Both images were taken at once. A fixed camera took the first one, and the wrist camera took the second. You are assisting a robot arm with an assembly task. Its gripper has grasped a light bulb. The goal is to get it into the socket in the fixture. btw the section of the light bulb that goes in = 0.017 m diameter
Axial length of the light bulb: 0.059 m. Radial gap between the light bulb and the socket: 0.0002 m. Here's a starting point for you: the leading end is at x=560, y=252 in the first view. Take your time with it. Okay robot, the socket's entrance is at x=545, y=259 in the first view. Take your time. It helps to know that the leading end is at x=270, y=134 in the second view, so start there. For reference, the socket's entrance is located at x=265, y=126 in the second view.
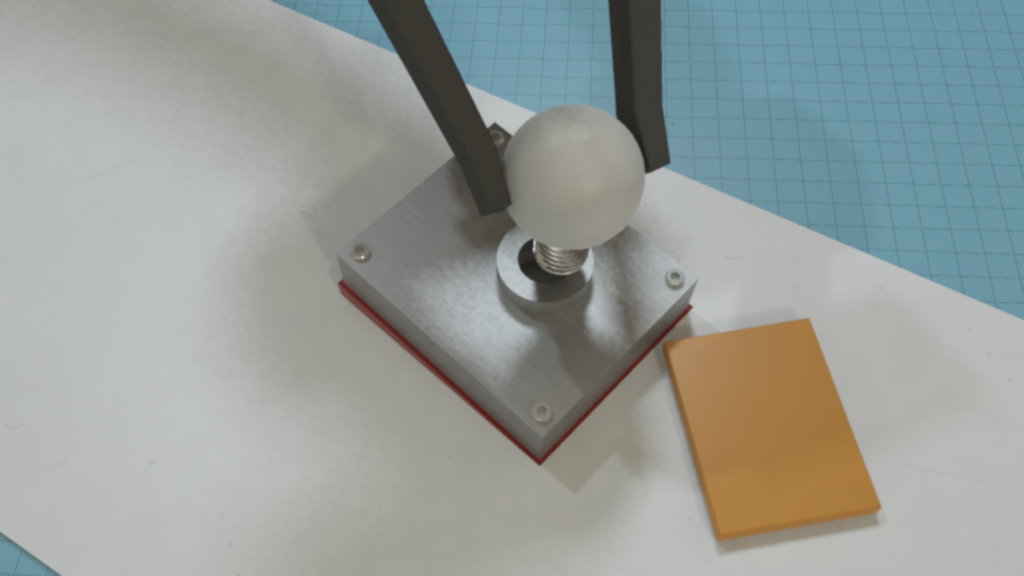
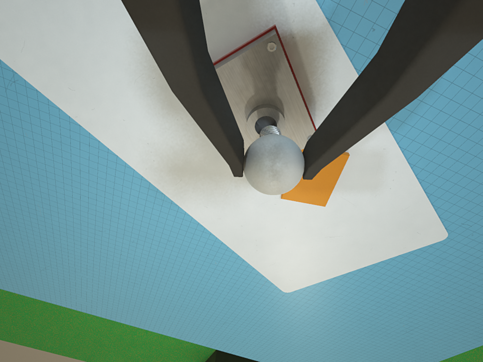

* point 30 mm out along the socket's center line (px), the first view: x=550, y=206
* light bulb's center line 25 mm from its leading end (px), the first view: x=567, y=207
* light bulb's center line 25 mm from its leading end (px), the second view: x=272, y=152
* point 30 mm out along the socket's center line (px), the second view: x=266, y=146
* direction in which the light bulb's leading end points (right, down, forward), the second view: [0.05, -0.64, 0.77]
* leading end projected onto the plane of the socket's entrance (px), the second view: x=270, y=130
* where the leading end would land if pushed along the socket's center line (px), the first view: x=559, y=264

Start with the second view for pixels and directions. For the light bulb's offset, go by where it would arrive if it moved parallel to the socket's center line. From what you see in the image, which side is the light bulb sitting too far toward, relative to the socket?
The right

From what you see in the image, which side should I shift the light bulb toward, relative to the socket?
The left

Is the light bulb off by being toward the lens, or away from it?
Away from the lens, 3.5 mm.

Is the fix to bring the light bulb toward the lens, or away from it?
Toward the lens, 3.5 mm.
